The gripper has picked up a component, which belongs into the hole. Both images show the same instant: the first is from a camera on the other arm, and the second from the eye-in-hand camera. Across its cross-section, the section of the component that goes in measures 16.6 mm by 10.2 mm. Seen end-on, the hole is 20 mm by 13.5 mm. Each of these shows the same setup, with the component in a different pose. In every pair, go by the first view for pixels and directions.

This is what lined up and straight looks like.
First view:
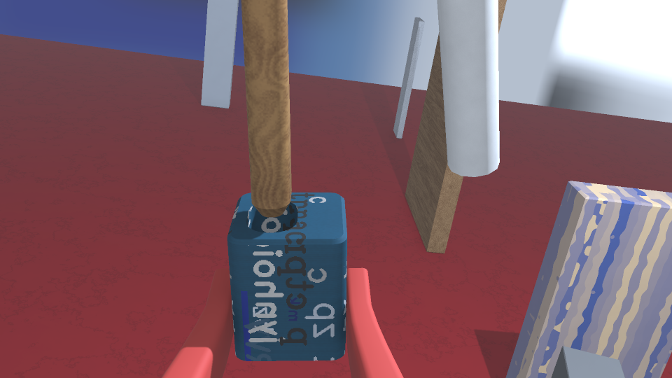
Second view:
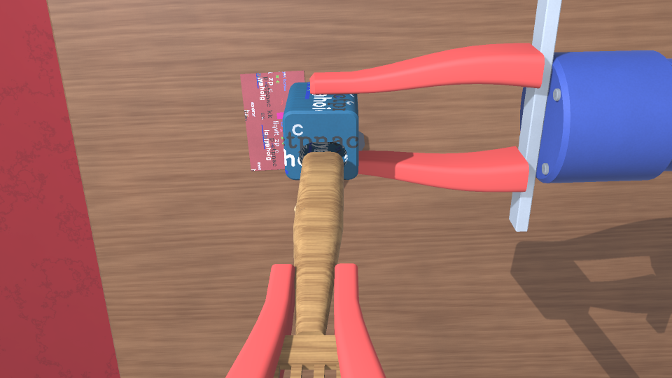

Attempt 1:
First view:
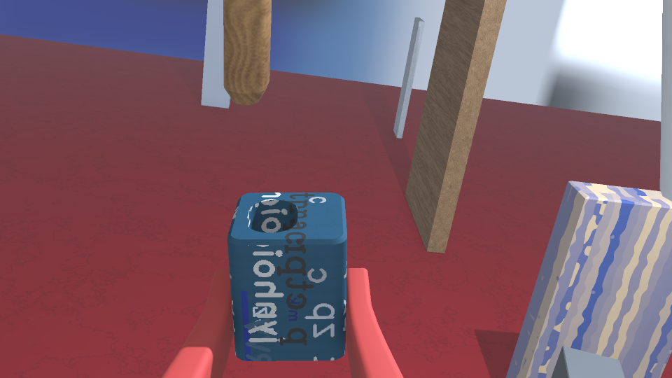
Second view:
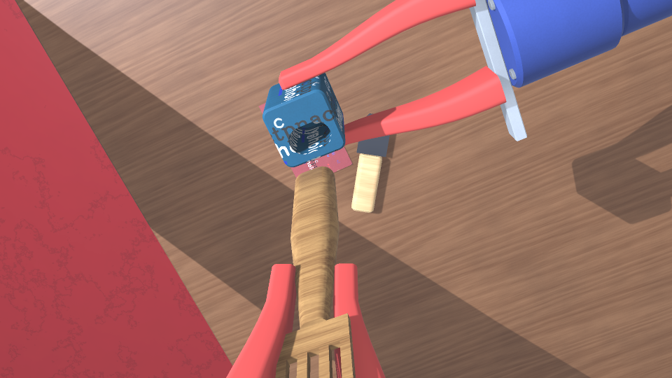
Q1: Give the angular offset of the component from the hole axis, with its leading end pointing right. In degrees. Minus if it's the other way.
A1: -3
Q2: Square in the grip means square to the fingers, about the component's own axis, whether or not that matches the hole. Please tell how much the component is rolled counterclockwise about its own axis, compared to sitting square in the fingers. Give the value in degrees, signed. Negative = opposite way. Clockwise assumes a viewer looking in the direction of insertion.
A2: 20
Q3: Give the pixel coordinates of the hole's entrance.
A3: (272, 215)
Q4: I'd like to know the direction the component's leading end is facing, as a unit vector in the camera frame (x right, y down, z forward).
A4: [-0.08, 0.90, 0.44]
